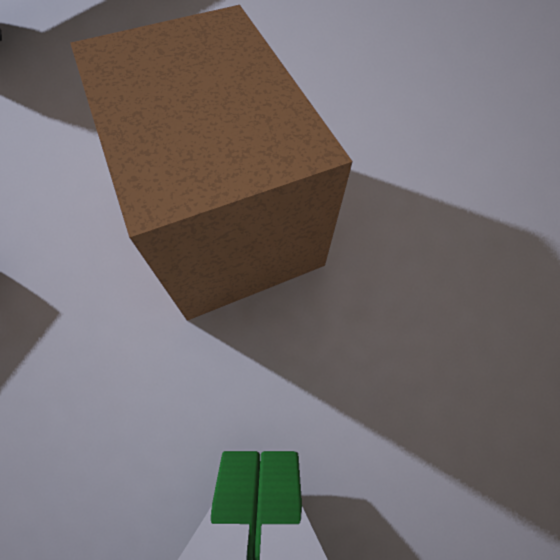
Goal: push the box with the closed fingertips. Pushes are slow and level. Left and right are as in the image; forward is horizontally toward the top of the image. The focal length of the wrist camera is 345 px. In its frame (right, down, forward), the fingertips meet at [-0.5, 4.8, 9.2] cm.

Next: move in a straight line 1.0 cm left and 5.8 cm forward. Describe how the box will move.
It slides along with almost no turn.

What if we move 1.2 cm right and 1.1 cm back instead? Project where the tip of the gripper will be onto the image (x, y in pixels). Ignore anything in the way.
[308, 507]

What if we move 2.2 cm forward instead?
[262, 376]
